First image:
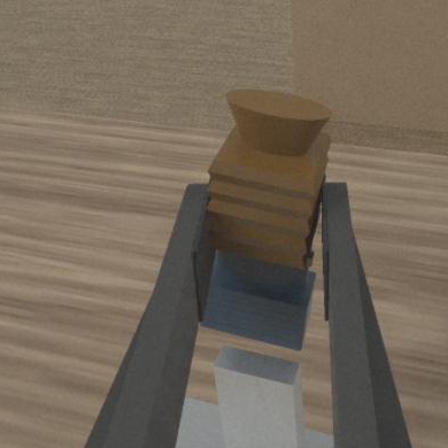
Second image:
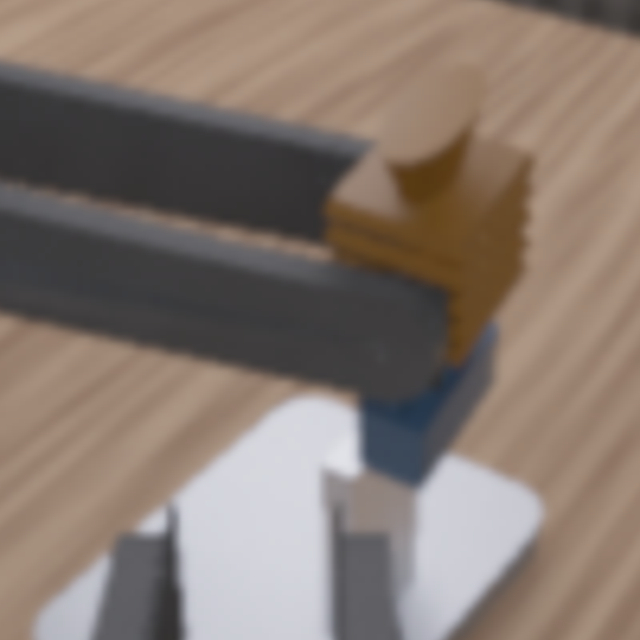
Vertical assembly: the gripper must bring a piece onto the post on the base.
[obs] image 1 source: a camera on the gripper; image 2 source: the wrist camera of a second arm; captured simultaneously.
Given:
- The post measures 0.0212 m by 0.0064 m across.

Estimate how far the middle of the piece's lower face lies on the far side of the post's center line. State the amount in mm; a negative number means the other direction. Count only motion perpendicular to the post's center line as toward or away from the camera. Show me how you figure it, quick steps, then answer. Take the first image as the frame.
The first image: bottom at [255, 320], post at [256, 364]
The second image: bottom at [427, 423], post at [372, 435]
Let g be the gap along the axis, d the offset away from the first image's camera, and s the offset to the right in the first image
s ≈ 1.0 mm
In the first image it looks 10.2 mm out along the axis: 0.62 g + 0.79 d = 10.2
In the second image it looks 1.9 mm out along the axis: 0.75 g - 0.09 d - 0.66 s = 1.9
Solving: g = 4.5 mm, d = 9.4 mm
Answer: 9.4

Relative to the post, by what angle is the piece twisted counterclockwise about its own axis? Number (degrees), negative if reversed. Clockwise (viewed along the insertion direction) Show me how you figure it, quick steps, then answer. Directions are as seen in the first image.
Across its bottom, its midline runs from [206, 308] to [305, 333]
Matched to the post, that would run from [208, 305] to [304, 336]
So it's rolled about 5° counterclockwise
Answer: 5

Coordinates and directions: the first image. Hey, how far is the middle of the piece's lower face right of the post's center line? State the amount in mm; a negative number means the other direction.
1.0

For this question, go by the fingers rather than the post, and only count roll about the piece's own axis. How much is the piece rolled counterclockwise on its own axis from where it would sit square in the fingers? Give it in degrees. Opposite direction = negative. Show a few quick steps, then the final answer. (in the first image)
Across its bottom, its midline runs from [206, 308] to [305, 333]
Square in the fingers, that would run from [204, 316] to [306, 324]
So it's rolled about 12° clockwise
Answer: -12

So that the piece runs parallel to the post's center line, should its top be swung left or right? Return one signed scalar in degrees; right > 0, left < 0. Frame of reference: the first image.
-9
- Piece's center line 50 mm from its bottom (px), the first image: [272, 162]
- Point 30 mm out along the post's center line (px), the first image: [246, 275]
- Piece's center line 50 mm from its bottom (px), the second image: [432, 197]
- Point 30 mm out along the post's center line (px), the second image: [374, 292]
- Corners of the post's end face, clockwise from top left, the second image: [320, 462], [391, 395], [422, 408], [352, 477]
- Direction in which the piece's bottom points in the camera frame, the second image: [0.03, 0.76, 0.66]
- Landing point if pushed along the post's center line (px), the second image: [426, 444]
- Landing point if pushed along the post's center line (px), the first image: [257, 333]
